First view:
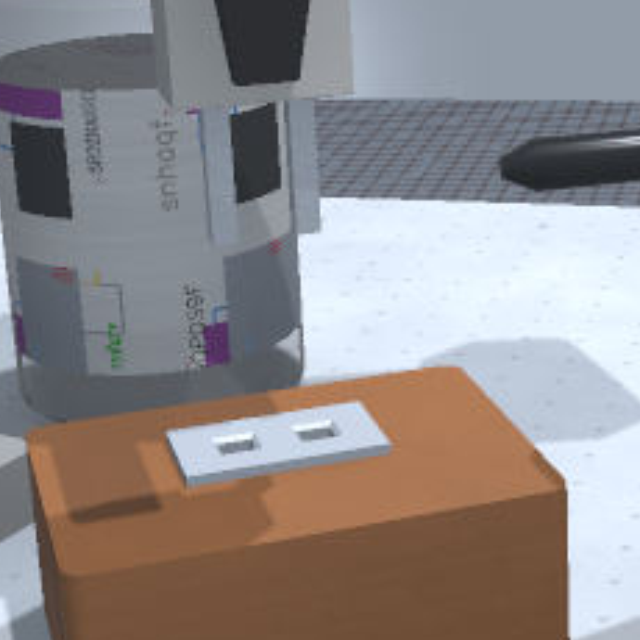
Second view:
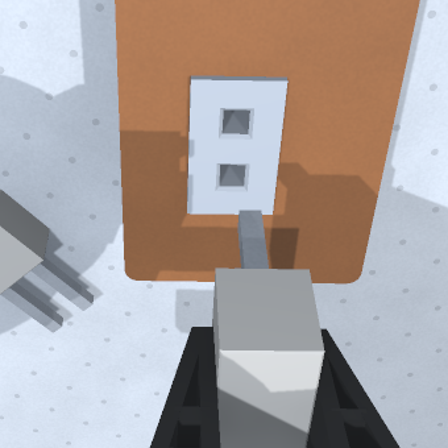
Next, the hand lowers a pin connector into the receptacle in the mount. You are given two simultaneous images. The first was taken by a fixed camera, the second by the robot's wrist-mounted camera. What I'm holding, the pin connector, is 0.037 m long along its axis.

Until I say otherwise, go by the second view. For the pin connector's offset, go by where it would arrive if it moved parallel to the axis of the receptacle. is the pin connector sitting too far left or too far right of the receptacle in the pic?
too far right
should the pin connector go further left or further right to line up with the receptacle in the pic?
further left
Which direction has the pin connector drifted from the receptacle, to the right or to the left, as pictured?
It has drifted to the right.
